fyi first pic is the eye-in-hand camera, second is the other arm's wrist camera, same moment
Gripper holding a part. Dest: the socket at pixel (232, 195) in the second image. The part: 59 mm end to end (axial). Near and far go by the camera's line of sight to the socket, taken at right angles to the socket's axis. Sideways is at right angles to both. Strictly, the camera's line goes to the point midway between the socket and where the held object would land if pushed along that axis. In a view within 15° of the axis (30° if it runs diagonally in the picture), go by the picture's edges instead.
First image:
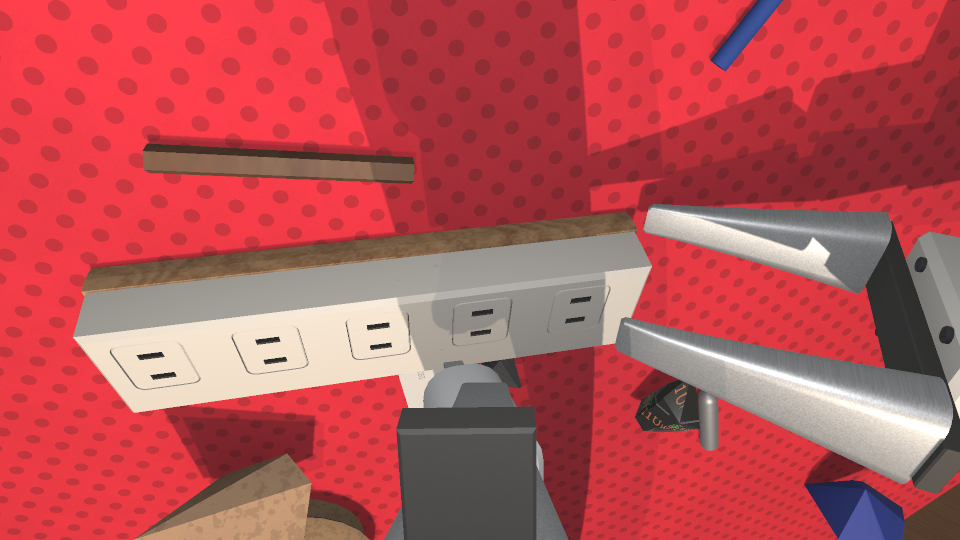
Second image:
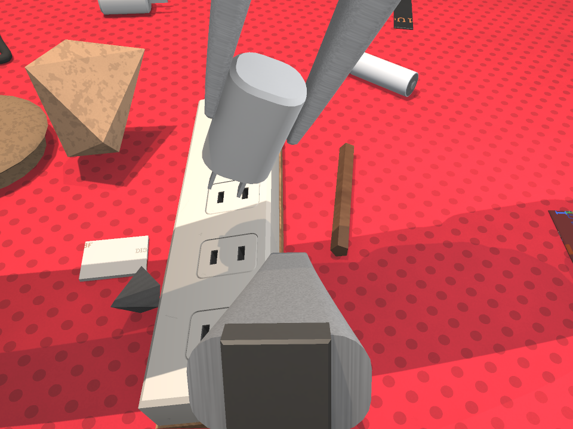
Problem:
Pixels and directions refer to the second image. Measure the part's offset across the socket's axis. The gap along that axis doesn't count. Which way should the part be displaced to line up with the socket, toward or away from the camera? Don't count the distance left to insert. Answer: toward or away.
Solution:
away
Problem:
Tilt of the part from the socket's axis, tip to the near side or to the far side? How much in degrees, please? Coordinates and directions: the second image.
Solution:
14° to the far side
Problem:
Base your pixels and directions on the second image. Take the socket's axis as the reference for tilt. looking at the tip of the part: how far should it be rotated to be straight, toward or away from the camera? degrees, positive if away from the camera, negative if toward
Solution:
-14°
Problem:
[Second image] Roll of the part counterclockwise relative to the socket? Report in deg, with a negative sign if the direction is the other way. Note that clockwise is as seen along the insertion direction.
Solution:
-3
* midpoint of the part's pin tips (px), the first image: [453, 380]
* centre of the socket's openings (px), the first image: [379, 336]
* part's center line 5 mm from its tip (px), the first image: [456, 386]
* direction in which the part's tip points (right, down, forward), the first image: [-0.22, -0.26, 0.94]
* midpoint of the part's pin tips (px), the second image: [224, 188]
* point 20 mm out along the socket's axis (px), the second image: [220, 165]
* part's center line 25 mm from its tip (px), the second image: [241, 146]
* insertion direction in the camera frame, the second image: [0.21, 0.67, 0.72]
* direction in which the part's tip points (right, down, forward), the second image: [-0.36, 0.62, 0.70]
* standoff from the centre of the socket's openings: 25.8 mm
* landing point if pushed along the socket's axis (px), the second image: [241, 227]
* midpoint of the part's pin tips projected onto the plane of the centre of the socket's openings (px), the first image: [441, 319]
